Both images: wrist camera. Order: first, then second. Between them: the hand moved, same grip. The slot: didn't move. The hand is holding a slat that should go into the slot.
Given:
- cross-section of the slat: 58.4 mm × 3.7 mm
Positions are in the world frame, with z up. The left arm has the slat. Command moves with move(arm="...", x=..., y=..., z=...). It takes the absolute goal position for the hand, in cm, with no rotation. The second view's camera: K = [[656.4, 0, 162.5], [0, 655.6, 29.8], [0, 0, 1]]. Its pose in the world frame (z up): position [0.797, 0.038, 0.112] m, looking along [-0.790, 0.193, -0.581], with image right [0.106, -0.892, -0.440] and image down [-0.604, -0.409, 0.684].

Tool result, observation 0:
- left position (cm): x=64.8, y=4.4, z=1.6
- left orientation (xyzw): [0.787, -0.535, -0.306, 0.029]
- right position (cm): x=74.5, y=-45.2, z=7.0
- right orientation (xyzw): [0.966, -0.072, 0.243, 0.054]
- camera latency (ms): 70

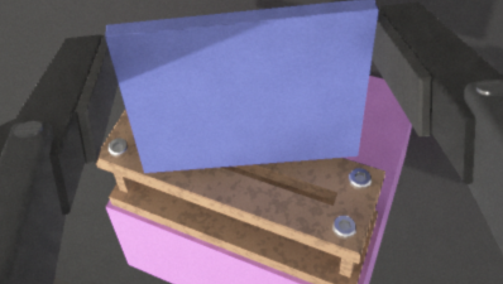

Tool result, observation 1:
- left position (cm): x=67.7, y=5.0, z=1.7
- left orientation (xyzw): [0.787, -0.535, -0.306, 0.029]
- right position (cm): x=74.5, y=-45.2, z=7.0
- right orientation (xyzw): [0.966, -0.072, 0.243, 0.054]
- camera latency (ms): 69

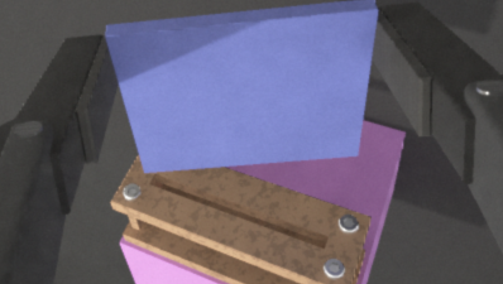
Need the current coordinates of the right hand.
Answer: x=74.5, y=-45.2, z=7.0
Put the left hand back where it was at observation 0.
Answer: move(arm="left", x=64.8, y=4.4, z=1.6)
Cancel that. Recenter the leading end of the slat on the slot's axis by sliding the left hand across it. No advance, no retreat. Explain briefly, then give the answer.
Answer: Now at x=67.7, y=5.0, z=1.7
Move by x=-0.2, y=0.6, z=0.0
x: 67.7 - 0.2 = 67.5
y: 5.0 + 0.6 = 5.6
z: 1.7 + 0.0 = 1.7
=> move(arm="left", x=67.5, y=5.6, z=1.7)
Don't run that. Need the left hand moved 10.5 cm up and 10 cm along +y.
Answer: move(arm="left", x=67.7, y=15.0, z=12.2)
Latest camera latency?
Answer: 69 ms
